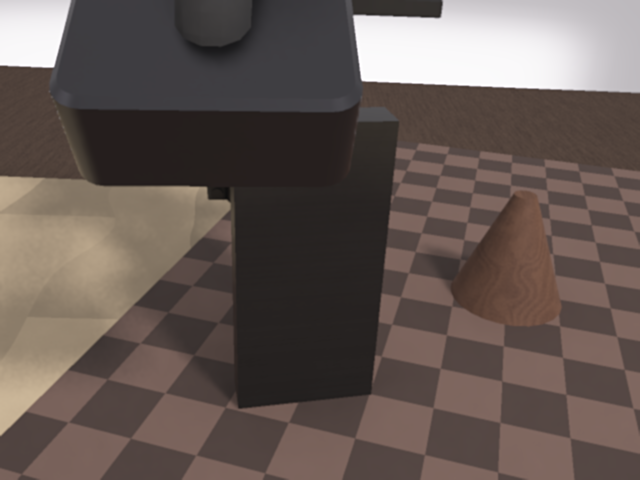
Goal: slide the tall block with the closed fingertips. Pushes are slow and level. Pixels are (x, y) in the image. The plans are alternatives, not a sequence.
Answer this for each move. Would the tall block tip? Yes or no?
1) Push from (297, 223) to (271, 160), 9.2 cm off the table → Yes
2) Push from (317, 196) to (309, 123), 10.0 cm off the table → Yes
